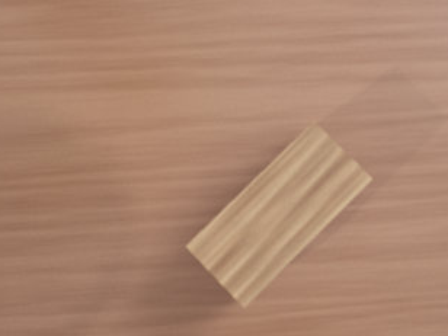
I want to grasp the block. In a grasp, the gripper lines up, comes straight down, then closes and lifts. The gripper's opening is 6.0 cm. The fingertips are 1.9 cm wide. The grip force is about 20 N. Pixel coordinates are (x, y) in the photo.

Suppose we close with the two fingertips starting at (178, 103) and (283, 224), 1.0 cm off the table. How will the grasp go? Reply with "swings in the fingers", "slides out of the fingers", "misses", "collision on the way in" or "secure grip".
collision on the way in
